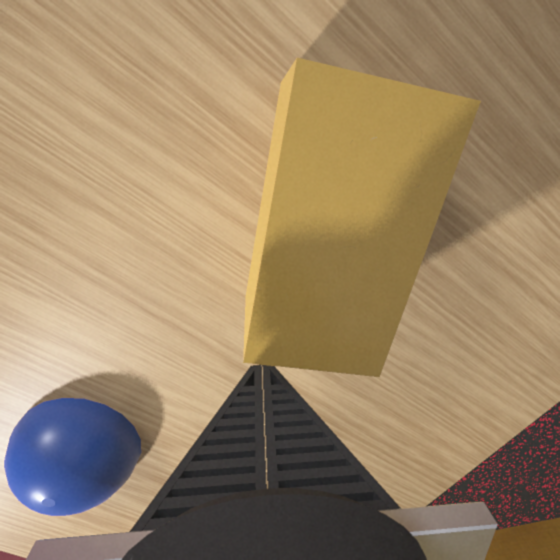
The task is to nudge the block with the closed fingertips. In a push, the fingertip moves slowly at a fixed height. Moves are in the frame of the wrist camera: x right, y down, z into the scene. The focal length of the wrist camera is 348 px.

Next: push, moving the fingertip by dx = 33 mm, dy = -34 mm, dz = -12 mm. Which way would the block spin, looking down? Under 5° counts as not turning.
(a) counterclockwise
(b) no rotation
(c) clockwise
a

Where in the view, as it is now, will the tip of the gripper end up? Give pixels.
(352, 299)
